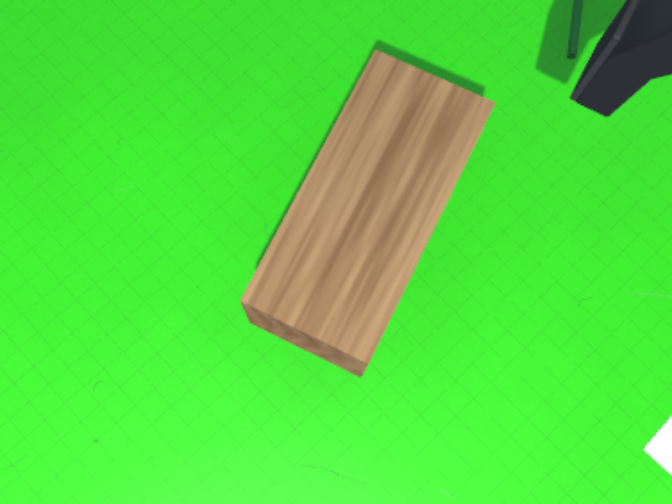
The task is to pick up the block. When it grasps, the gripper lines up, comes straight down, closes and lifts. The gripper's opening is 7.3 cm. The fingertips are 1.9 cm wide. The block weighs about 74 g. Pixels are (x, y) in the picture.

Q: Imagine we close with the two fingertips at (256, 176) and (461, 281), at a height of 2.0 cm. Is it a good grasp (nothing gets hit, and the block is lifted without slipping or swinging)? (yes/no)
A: yes
